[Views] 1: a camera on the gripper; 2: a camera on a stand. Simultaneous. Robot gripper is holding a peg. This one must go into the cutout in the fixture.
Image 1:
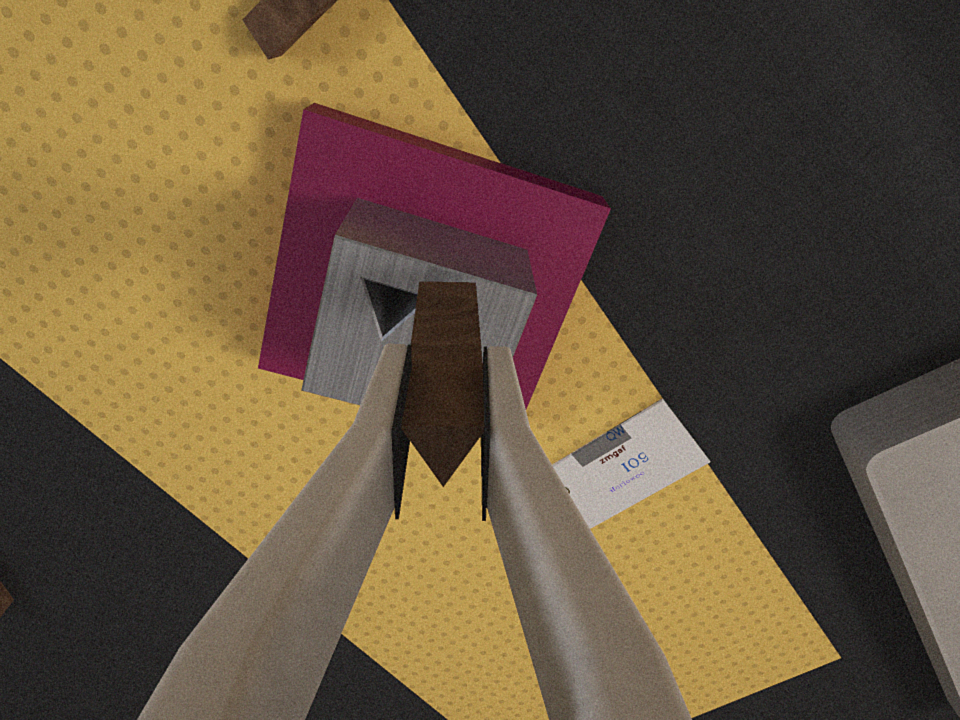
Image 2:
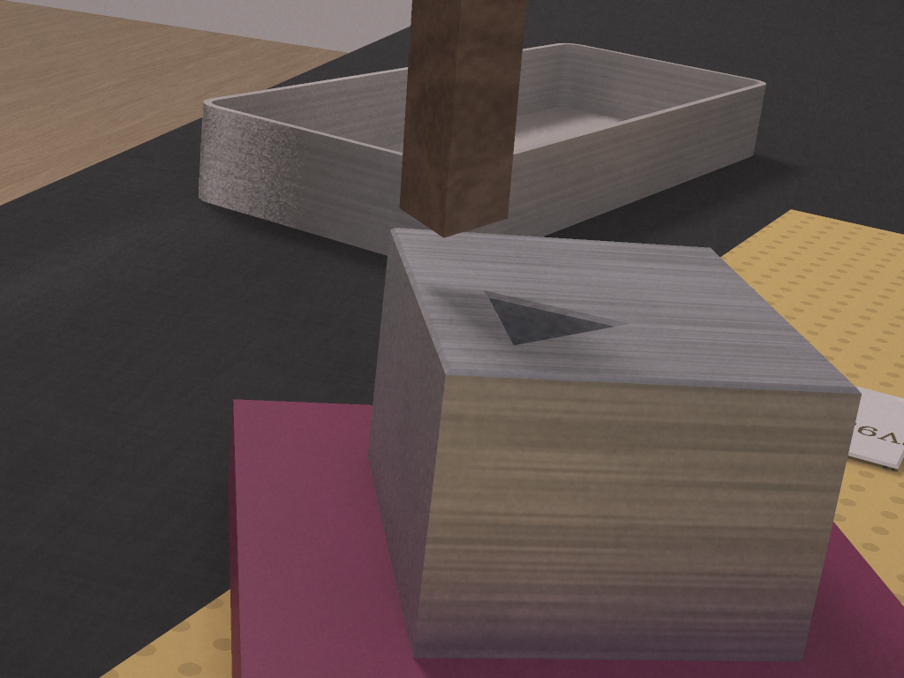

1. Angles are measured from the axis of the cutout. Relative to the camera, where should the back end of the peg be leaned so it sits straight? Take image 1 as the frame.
Away from the camera

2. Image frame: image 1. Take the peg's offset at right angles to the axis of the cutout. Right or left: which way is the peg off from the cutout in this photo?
It's off to the right.

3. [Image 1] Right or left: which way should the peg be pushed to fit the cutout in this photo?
It should be pushed to the left.

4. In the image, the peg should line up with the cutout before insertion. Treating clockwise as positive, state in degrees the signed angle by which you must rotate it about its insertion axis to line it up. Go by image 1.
+16°

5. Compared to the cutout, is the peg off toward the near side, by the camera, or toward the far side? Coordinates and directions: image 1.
Toward the near side, 10.1 mm.
